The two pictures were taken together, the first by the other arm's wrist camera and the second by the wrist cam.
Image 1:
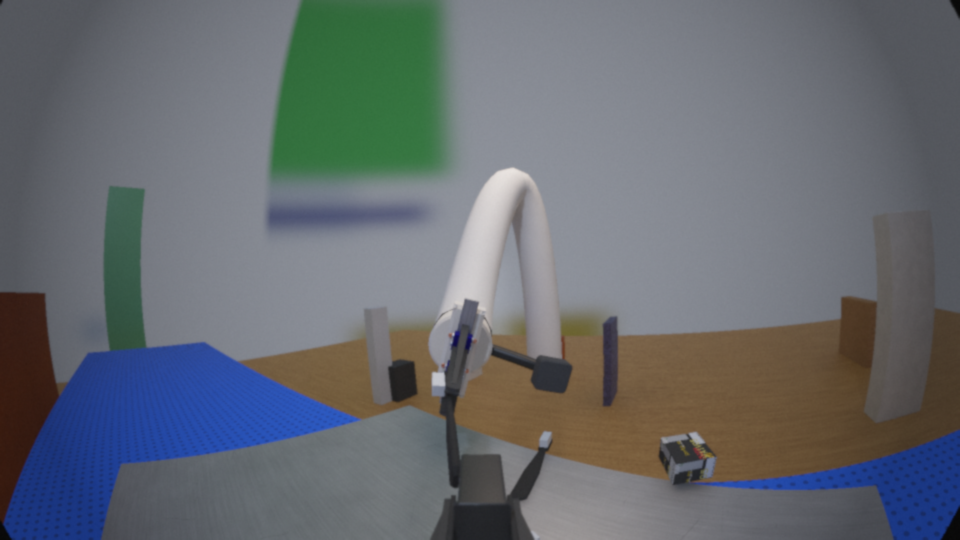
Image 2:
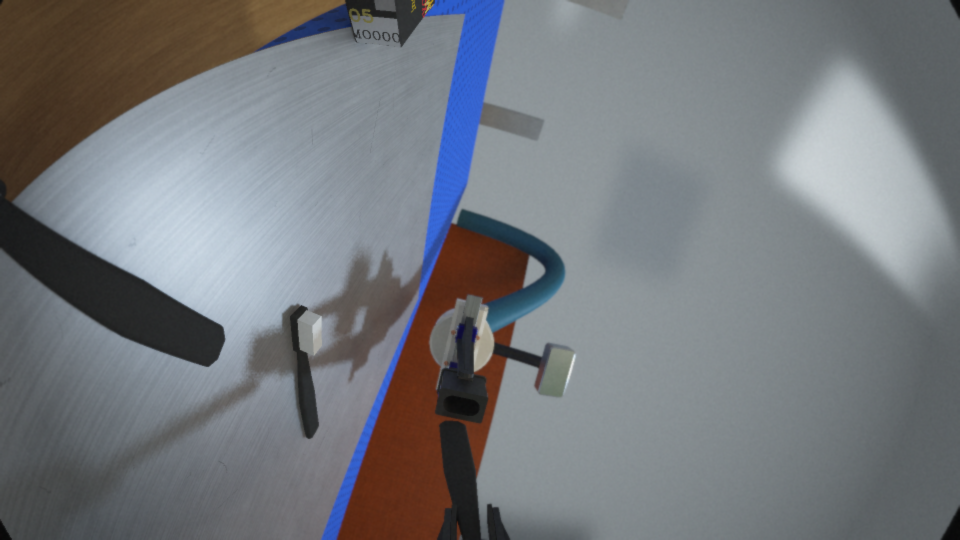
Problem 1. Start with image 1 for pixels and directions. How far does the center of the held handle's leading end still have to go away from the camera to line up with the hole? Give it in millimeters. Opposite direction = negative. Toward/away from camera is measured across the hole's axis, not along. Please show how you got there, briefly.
Image 1: leading end at [455, 482], hole at [480, 478]
Image 2: leading end at [452, 422], hole at [461, 406]
Let g be the gap along the axis, d the offset away from image 1's camera, and s the offset to the right in image 1
s ≈ -12.0 mm
In image 1 it looks -1.7 mm out along the axis: 0.6 g - 0.8 d - 0.05 s = -1.7
In image 2 it looks -5.7 mm across the axis (right is positive): -0.98 d + 0.18 s = -5.7
Solving: g = 1.0 mm, d = 3.6 mm
=> -3.6
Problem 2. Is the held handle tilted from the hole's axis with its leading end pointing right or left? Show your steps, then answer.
Leading end at [455, 482]
50 mm back along its center line: [450, 425]
If it were straight, that would be at [460, 434]
The difference has a component of 10.0 px left
At about 1.63 px/mm, that's 10.0 / 1.63 = 6.1 mm
Its tail end leans asin(6.1 / 50) = 7° that way, so its leading end points right
=> Right
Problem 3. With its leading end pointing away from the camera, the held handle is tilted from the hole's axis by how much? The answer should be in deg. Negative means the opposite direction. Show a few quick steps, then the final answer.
Leading end at [455, 482]
50 mm back along its center line: [450, 425]
If it were straight, that would be at [460, 434]
The difference has a component of 9.1 px toward the camera
At about 1.37 px/mm, that's 9.1 / 1.37 = 6.6 mm
Its tail end leans asin(6.6 / 50) = 8° that way, so its leading end points away from the camera
=> 8
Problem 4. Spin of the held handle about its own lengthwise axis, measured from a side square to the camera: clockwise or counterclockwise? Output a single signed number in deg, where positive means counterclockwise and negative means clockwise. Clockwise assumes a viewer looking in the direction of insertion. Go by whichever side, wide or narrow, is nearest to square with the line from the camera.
8
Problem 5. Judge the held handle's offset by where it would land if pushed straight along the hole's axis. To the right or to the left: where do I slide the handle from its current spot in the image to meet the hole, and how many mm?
To the right, 12.0 mm
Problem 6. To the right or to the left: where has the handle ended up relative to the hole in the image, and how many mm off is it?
To the left, 12.0 mm
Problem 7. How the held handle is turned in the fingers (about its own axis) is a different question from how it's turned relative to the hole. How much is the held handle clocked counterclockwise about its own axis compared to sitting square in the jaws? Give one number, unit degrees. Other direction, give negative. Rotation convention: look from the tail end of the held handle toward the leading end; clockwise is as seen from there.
-9
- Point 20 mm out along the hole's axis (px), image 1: [480, 457]
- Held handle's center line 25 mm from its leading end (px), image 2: [455, 447]
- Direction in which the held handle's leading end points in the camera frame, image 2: [-0.15, -0.12, 0.98]
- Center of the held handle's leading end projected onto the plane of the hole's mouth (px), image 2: [452, 422]
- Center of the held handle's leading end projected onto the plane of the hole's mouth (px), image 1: [455, 483]
